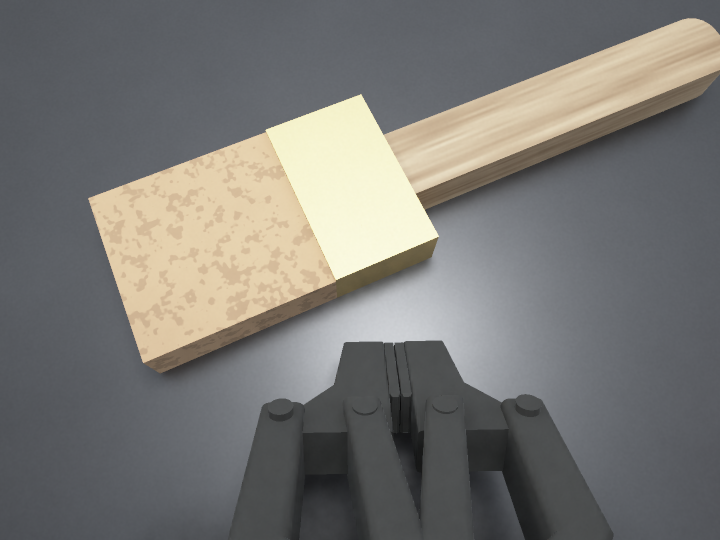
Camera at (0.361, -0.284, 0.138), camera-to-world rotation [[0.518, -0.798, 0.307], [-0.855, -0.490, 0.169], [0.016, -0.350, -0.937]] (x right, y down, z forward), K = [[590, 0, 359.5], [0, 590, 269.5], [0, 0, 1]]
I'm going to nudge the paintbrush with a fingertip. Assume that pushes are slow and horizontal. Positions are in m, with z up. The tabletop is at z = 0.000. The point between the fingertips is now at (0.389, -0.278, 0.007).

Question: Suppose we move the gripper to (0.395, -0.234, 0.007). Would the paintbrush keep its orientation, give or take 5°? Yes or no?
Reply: No

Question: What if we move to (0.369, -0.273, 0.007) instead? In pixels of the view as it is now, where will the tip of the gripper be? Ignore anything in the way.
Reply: (326, 430)

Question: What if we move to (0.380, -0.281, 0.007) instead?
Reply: (385, 403)

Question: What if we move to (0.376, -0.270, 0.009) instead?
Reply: (333, 390)

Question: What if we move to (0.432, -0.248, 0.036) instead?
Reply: (382, 84)

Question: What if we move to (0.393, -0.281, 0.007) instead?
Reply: (412, 354)

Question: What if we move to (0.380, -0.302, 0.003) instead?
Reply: (465, 456)
